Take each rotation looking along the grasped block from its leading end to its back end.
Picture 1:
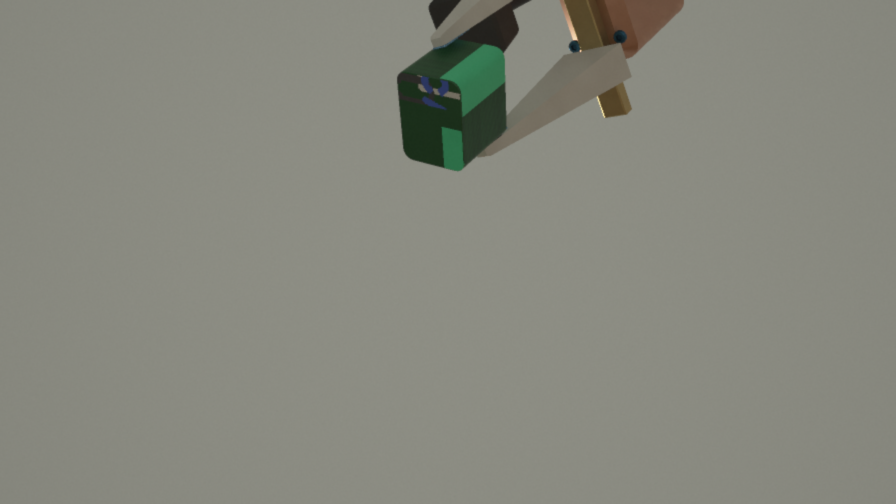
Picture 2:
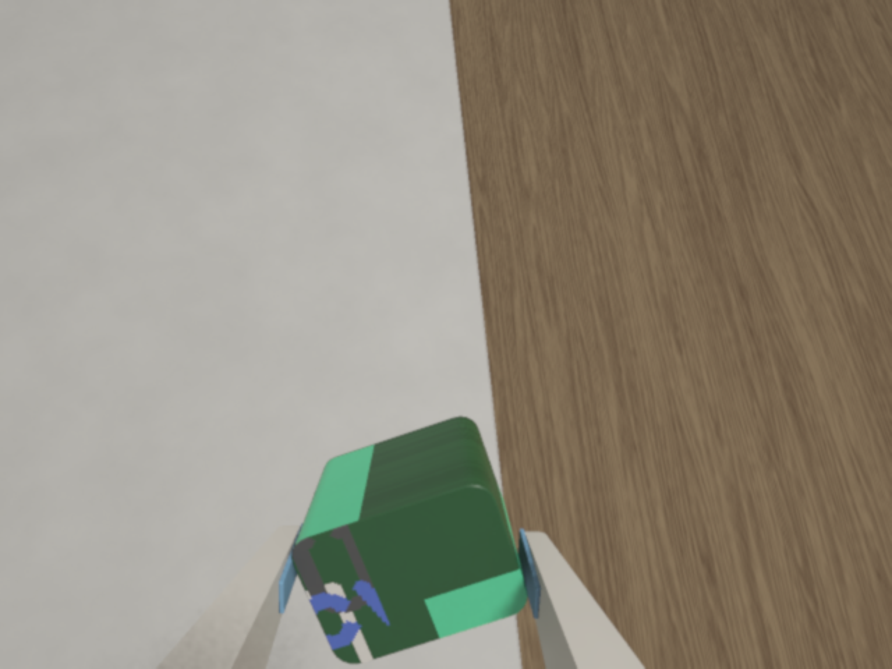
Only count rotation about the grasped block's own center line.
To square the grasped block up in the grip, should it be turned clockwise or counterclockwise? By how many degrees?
21.5° counterclockwise
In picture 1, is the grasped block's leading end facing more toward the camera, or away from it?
toward
